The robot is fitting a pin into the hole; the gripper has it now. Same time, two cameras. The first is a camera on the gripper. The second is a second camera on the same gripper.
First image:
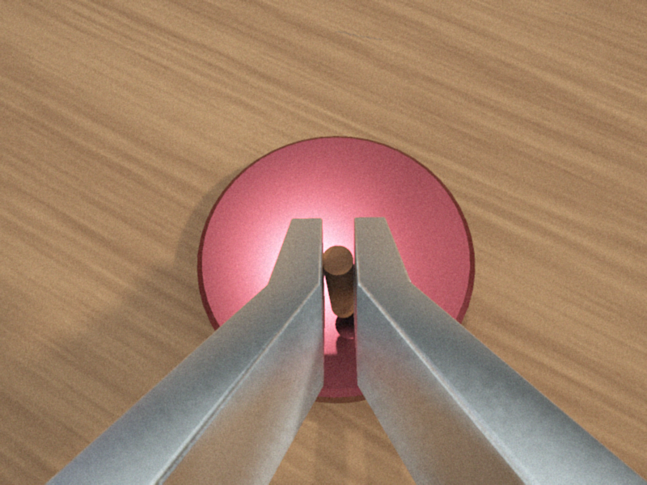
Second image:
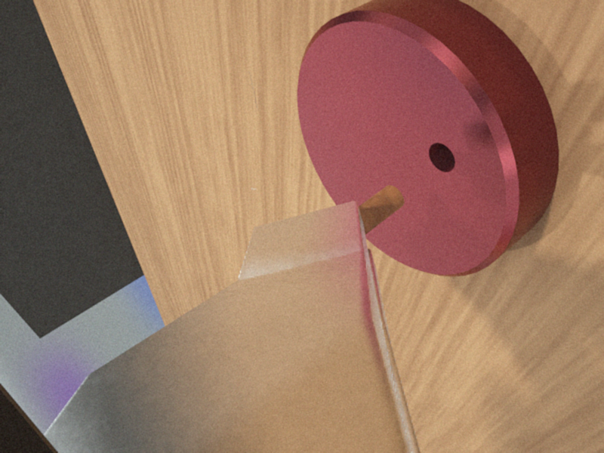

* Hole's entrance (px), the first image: (349, 324)
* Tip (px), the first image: (343, 305)
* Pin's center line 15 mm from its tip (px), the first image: (340, 283)
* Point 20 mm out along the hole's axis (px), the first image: (351, 300)
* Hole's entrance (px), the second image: (441, 157)
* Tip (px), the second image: (394, 196)
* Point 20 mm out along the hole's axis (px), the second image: (374, 204)
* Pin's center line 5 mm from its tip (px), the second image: (377, 209)
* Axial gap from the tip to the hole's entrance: 14.3 mm
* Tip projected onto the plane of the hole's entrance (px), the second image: (440, 163)
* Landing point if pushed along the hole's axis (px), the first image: (343, 322)

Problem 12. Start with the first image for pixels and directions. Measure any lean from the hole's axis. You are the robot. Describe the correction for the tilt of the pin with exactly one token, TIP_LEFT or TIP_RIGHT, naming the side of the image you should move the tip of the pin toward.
TIP_LEFT

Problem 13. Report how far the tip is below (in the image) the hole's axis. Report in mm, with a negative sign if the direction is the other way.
-0.5
